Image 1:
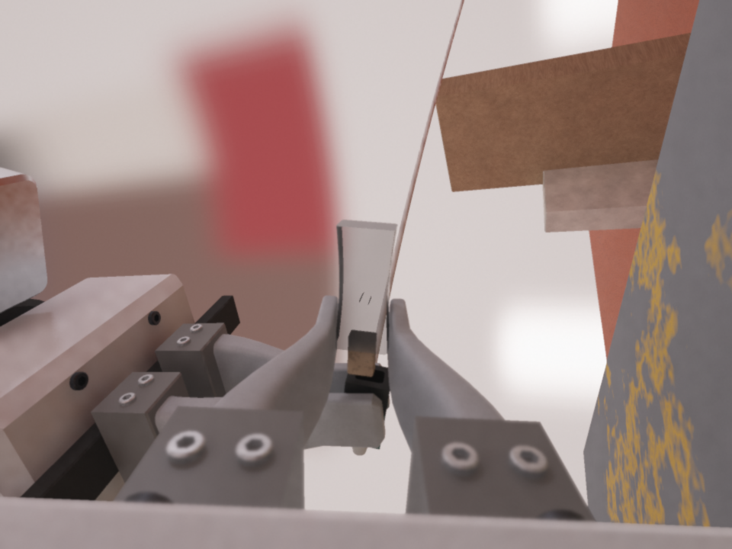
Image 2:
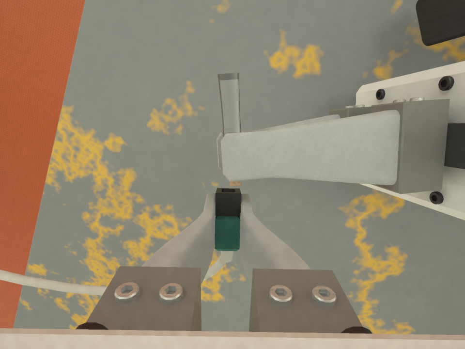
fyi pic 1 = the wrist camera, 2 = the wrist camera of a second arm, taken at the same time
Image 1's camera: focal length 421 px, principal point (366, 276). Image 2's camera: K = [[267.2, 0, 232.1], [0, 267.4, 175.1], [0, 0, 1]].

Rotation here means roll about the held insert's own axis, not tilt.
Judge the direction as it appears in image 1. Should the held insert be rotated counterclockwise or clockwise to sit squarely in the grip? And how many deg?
9 deg counterclockwise
